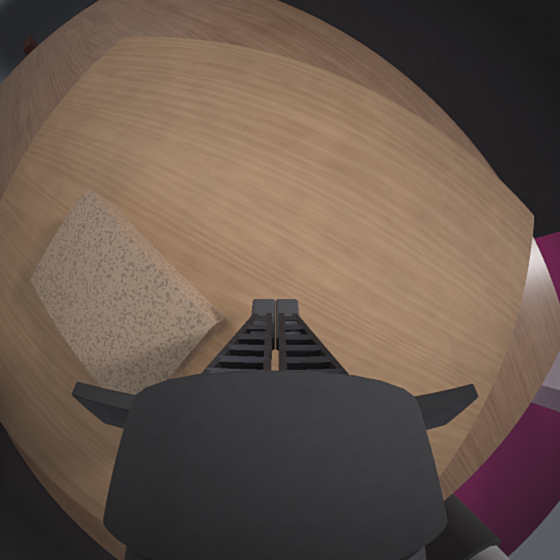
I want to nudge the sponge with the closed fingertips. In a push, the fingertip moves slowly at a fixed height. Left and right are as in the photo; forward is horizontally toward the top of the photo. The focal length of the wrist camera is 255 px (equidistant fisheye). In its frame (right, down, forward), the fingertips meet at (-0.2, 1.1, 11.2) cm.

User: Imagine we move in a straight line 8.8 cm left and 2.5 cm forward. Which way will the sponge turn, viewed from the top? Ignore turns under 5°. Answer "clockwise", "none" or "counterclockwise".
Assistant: counterclockwise

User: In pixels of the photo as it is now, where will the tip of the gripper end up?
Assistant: (108, 254)

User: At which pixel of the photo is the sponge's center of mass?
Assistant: (113, 299)

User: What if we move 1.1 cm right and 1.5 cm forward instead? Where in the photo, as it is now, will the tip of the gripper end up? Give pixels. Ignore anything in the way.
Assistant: (299, 273)
